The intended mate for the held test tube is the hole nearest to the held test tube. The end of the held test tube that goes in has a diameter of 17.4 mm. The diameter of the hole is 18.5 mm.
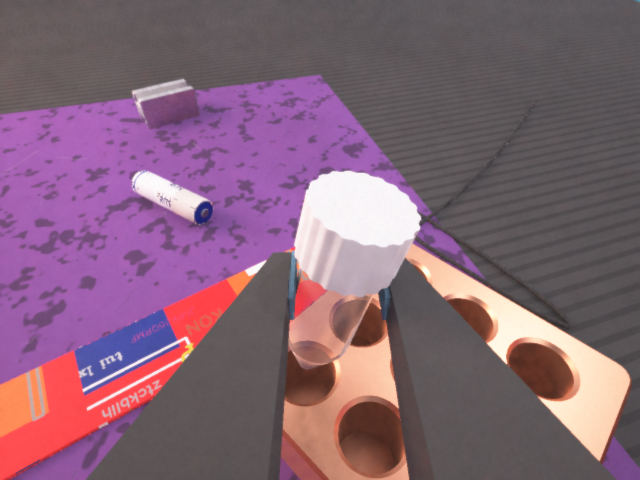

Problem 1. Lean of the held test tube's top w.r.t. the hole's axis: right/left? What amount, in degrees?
Right, 12 degrees
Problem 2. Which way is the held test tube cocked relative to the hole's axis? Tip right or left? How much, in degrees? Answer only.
Left, 12 degrees
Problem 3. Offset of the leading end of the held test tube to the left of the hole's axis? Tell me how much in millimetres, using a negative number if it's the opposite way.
-0.4
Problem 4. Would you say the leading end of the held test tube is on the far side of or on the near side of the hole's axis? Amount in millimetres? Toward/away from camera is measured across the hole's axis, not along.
Near side, 1.2 mm
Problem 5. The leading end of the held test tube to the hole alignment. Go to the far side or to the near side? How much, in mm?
Far side, 1.2 mm
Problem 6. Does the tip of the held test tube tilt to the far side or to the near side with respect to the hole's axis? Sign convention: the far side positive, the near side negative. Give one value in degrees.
-1
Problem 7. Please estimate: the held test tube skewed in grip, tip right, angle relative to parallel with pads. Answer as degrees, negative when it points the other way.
-12
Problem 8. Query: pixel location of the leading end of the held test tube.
(306, 362)
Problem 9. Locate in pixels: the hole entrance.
(305, 371)
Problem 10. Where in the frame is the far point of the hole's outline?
(304, 344)
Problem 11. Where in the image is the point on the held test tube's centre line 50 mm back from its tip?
(352, 236)
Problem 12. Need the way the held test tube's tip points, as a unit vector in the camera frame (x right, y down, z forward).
[-0.21, 0.72, 0.67]
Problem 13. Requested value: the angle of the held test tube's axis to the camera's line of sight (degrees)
30 degrees
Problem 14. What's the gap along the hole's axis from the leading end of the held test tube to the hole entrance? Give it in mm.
8.0 mm
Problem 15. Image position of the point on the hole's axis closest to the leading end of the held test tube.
(305, 358)
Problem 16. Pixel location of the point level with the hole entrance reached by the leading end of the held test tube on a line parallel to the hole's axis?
(307, 375)
